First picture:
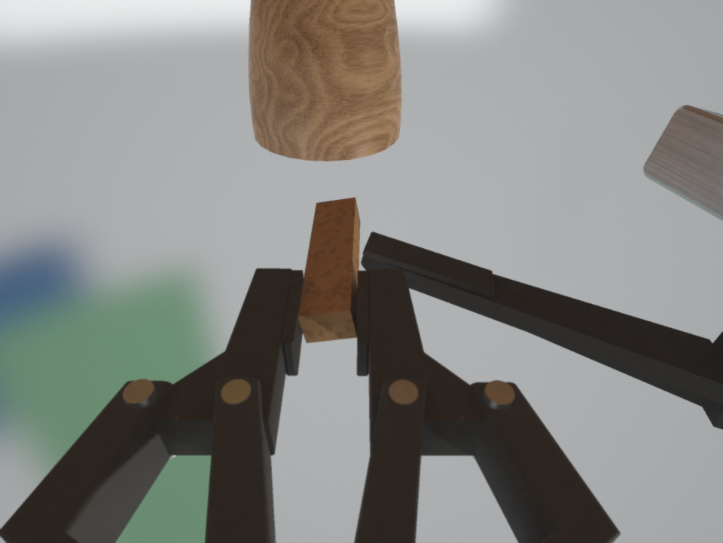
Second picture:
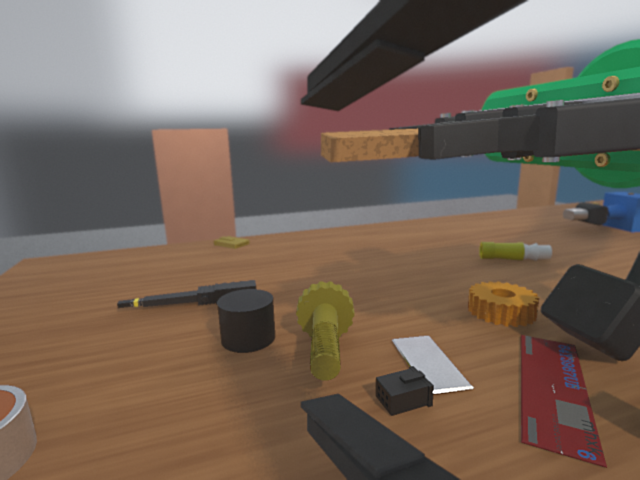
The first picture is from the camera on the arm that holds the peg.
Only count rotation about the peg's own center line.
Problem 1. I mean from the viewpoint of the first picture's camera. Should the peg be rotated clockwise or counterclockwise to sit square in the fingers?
clockwise
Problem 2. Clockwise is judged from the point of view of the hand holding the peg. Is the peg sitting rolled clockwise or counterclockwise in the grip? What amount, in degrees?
counterclockwise, 10°
